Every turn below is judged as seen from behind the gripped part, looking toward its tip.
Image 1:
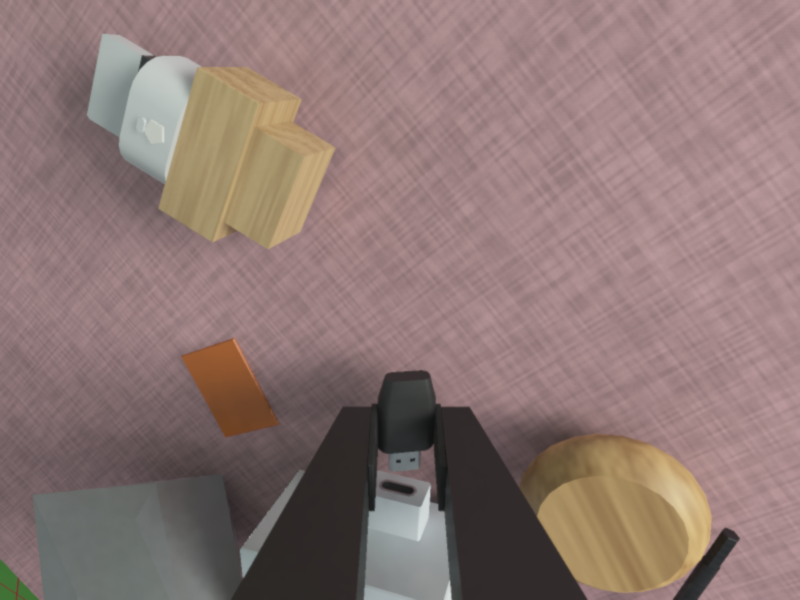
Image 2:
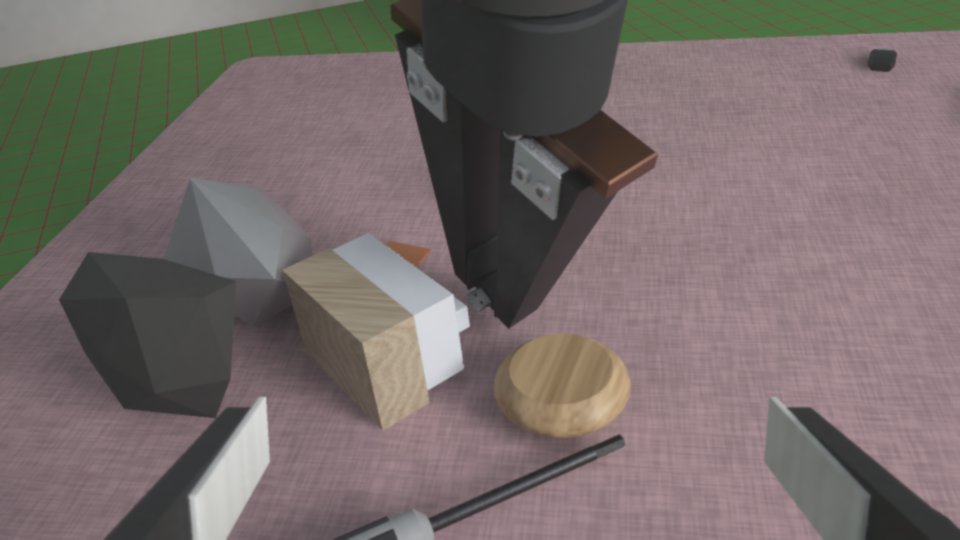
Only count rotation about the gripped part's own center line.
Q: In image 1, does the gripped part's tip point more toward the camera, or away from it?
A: away
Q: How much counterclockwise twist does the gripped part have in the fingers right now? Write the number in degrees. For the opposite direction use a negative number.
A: 10
